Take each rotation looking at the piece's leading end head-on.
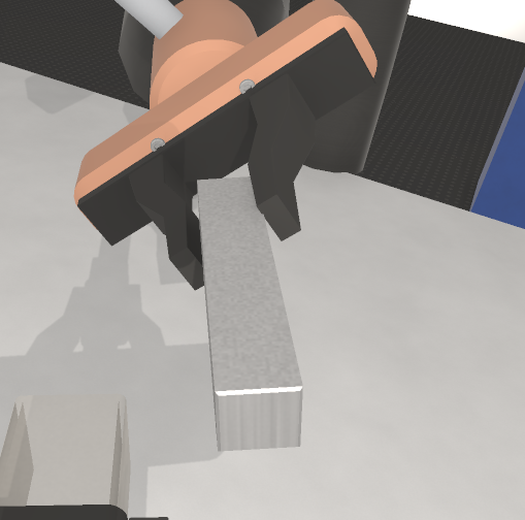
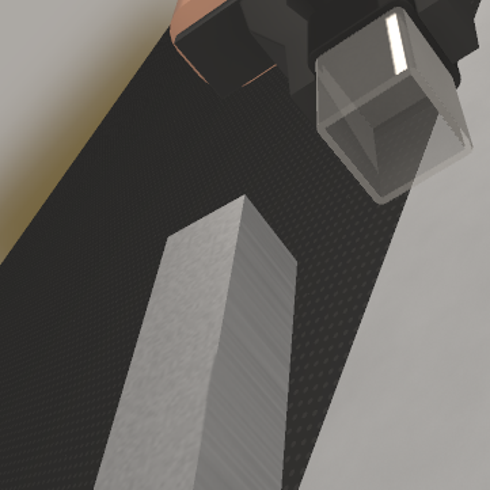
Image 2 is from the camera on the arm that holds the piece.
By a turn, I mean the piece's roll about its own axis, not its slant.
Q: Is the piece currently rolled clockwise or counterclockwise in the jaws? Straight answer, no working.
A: Clockwise
